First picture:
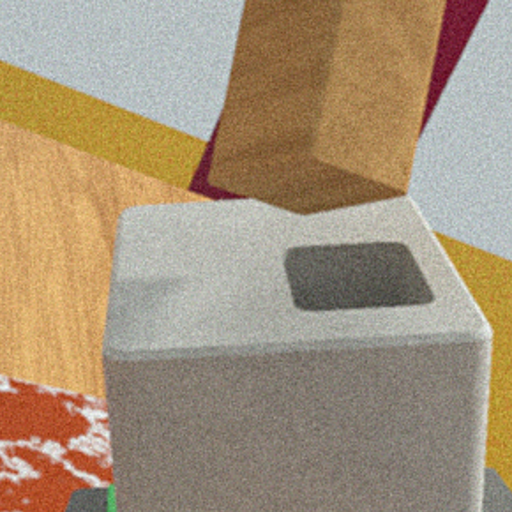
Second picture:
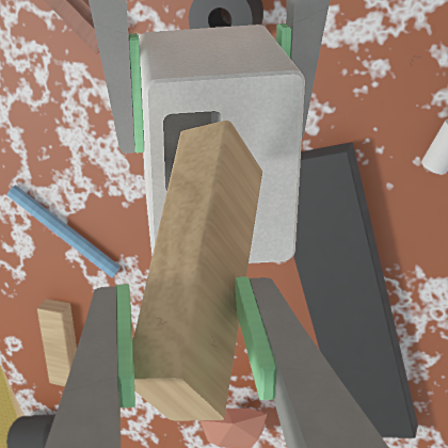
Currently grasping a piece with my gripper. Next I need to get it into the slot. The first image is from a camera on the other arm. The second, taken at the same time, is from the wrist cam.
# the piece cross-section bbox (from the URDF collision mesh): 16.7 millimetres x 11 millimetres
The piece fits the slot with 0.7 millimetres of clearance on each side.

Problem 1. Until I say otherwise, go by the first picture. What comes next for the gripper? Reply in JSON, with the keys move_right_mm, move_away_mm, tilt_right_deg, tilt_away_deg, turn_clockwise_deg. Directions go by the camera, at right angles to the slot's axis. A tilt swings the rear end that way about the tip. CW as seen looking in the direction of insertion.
{"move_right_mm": 4.5, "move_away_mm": 3.9, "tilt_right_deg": -11, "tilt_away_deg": -31, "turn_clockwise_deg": 25}
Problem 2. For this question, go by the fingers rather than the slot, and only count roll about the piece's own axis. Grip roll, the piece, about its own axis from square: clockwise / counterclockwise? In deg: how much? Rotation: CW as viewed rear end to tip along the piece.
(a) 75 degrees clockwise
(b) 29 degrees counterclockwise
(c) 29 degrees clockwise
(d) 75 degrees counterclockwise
b
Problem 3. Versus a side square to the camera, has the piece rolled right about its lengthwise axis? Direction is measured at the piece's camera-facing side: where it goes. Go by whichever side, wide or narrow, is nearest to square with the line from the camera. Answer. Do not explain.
yes
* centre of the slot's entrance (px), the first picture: [353, 274]
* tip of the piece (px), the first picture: [303, 188]
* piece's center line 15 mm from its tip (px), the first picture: [337, 19]
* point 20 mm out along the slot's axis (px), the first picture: [355, 48]
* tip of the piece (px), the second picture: [222, 153]
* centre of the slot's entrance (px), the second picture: [193, 154]
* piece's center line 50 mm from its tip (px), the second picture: [177, 385]
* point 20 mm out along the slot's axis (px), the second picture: [203, 192]
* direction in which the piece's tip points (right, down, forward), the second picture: [0.21, -0.85, 0.49]
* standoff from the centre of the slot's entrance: 9 mm
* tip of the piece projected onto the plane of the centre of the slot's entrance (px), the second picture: [216, 137]
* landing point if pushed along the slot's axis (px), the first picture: [304, 289]
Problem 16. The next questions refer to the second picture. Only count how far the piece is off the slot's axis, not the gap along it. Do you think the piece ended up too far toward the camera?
Yes
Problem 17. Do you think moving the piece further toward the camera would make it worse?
Yes
